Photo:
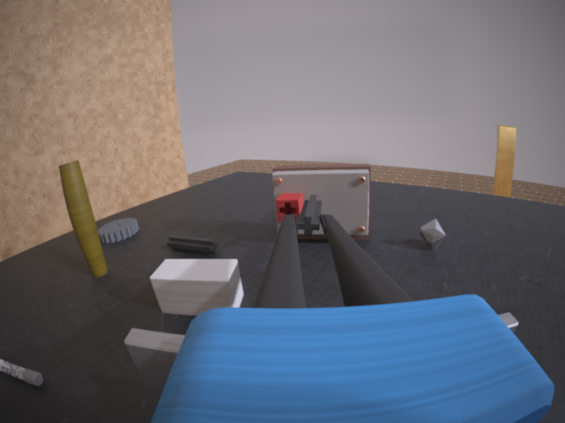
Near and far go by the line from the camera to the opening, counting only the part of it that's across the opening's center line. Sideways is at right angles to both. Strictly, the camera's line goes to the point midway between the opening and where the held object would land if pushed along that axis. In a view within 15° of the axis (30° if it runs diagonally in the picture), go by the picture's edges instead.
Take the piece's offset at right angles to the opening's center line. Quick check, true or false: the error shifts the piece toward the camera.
True
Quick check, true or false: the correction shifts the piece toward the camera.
False
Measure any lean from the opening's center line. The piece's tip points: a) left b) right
a
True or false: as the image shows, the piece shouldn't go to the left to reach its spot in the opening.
False
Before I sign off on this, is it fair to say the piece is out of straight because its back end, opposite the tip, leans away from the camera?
No
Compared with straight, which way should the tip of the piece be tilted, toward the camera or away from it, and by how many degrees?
Toward the camera, 5°
